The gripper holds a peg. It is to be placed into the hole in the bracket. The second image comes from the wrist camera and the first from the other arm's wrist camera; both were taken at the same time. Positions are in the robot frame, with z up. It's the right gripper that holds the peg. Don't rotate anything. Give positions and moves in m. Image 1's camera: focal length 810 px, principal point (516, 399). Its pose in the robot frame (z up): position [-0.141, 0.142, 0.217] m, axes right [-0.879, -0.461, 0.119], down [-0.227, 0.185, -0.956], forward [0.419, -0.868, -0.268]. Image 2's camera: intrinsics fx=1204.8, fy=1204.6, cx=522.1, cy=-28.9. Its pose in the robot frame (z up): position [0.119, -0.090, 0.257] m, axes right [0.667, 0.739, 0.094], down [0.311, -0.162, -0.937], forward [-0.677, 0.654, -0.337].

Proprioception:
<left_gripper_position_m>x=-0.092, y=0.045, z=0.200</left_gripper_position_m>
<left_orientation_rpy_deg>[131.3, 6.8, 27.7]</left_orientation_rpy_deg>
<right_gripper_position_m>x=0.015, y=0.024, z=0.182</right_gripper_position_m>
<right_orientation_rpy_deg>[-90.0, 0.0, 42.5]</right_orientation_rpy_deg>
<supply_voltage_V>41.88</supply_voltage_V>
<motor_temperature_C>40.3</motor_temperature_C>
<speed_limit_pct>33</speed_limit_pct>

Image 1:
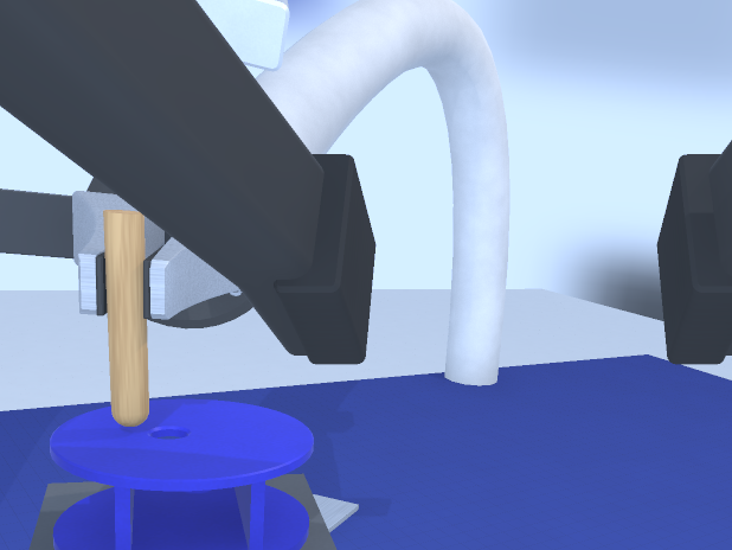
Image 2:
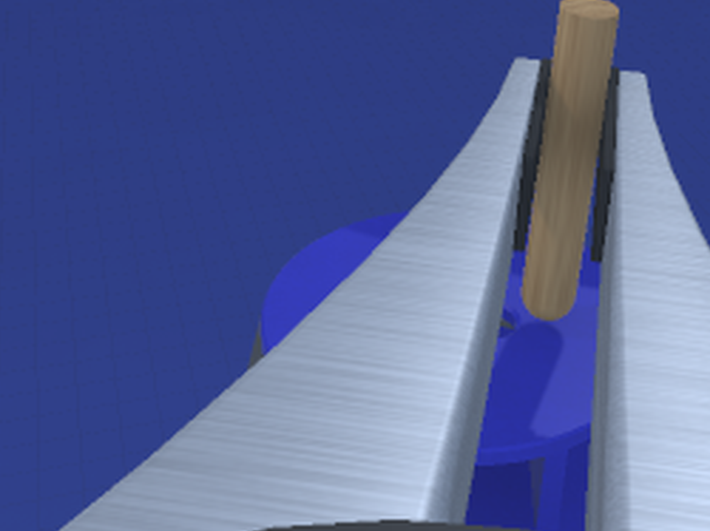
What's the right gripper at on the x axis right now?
0.015

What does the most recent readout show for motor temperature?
40.3 C

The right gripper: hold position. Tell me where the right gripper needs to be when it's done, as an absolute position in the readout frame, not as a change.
x=0.015, y=0.024, z=0.182
